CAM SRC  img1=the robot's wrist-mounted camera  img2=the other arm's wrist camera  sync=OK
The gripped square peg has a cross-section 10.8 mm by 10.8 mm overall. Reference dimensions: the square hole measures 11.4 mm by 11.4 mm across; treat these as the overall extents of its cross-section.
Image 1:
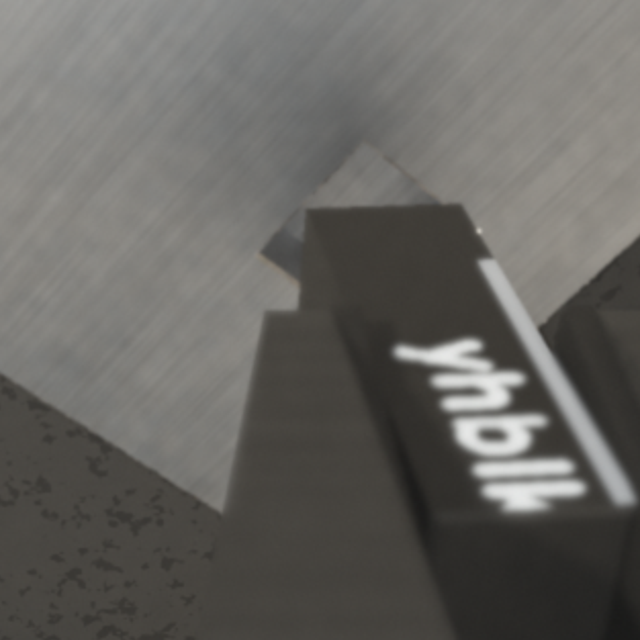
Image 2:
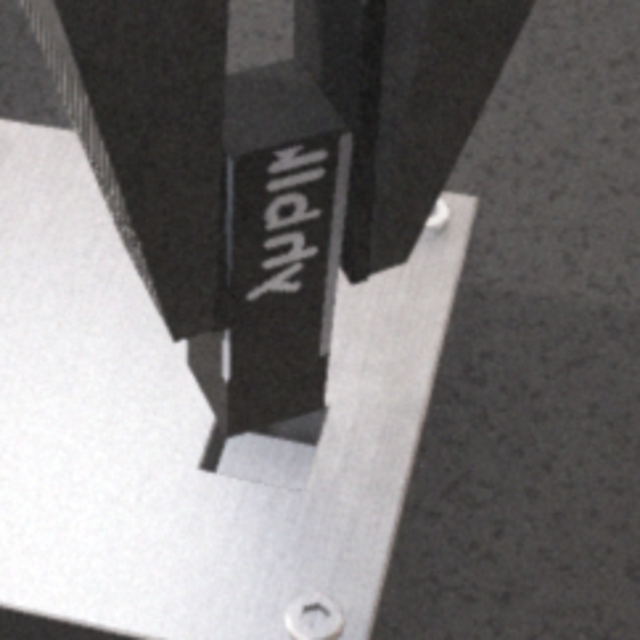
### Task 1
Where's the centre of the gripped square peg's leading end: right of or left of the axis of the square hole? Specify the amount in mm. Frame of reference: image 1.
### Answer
0.0 mm
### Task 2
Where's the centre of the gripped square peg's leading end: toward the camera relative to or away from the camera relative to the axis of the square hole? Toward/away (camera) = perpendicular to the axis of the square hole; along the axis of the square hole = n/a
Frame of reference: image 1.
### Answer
Toward
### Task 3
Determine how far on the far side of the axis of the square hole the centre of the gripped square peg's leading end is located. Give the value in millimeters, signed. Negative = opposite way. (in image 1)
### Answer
-1.4
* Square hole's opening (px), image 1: (366, 243)
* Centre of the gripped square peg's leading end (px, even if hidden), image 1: (374, 273)
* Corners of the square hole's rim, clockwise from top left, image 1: (364, 144), (475, 231), (369, 334), (259, 254)
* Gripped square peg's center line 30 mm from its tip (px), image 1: (489, 525)
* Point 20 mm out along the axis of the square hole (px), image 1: (409, 392)
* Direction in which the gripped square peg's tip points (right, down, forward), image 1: [-0.08, -0.57, 0.82]
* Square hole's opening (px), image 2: (265, 436)
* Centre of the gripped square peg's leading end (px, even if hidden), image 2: (254, 389)
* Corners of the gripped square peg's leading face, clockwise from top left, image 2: (192, 369), (279, 343), (318, 409), (228, 437)
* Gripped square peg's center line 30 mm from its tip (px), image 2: (265, 162)
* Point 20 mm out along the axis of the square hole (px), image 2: (262, 312)
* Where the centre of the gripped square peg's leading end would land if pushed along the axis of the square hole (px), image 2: (256, 428)
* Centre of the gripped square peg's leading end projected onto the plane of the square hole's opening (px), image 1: (361, 227)
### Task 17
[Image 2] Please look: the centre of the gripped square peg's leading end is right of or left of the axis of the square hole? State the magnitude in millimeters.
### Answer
Left, 1.0 mm
